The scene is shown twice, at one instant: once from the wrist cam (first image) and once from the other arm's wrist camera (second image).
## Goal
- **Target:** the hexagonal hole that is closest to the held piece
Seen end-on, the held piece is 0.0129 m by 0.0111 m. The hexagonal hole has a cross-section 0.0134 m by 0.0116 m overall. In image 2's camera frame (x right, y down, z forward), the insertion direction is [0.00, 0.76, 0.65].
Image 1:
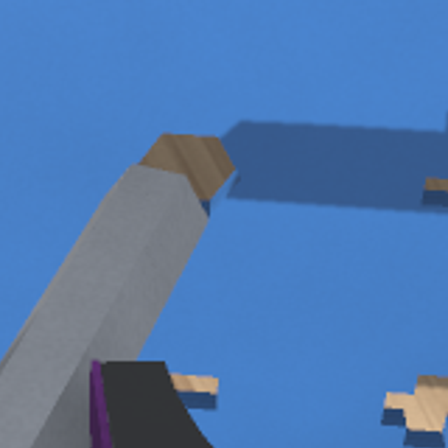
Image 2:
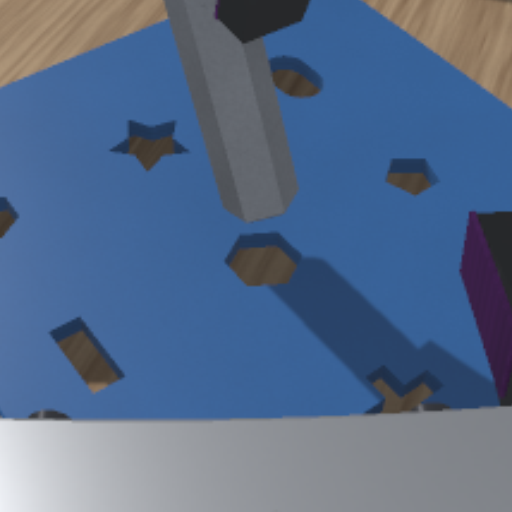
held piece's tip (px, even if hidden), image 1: (158,204)
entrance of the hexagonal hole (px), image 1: (186,175)
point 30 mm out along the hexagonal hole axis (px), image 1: (182,321)
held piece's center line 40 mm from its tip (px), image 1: (25,434)
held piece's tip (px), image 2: (262,202)
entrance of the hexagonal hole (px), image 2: (263,258)
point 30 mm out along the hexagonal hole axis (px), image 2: (270,125)
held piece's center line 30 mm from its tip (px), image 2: (219,41)
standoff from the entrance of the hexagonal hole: 10 mm
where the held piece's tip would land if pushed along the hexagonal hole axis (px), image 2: (260,242)
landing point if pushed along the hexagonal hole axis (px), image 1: (160,161)

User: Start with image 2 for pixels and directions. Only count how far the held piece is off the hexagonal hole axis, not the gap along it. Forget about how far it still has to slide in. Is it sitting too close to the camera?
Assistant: No

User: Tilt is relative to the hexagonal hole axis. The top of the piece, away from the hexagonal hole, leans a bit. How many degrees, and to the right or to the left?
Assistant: 14° to the left

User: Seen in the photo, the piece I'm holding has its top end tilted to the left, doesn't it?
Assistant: Yes

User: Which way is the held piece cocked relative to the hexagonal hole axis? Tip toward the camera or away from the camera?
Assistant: toward

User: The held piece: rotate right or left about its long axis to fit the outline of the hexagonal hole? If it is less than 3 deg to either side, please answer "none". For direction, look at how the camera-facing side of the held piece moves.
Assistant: none
